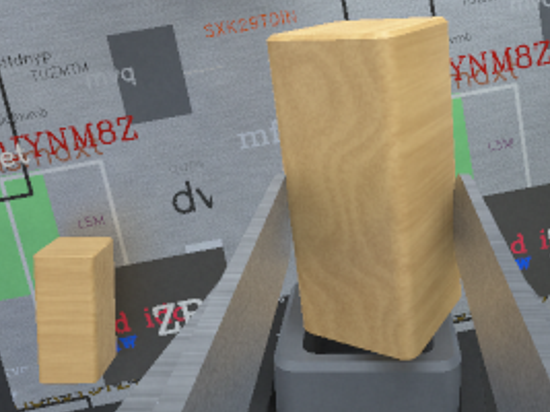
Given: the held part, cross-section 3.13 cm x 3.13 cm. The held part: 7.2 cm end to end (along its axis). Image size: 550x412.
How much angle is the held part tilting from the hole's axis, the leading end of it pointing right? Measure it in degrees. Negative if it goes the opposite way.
4.8

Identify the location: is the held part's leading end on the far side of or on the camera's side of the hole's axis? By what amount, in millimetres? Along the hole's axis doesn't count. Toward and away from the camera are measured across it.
3.9 mm to the camera's side

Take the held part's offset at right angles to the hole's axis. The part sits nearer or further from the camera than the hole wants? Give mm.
Nearer, 3.9 mm.

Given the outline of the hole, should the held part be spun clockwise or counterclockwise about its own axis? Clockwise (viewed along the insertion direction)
counterclockwise

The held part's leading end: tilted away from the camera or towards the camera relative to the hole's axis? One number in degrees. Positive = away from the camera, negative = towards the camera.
-0.6

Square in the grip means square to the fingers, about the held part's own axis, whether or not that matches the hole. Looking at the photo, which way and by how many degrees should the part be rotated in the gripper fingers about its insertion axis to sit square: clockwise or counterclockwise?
counterclockwise, 29.9°

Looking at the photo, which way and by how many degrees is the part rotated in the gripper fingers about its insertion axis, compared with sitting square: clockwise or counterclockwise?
clockwise, 29.9°
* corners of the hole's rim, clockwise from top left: x=313, y=282, x=424, y=282, x=435, y=353, x=300, y=353
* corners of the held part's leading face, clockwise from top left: x=304, y=331, x=365, y=275, x=460, y=295, x=411, y=363
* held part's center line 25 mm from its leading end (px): x=377, y=222
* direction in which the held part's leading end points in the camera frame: [0.08, 0.96, 0.26]
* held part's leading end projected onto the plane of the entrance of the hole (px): x=385, y=323
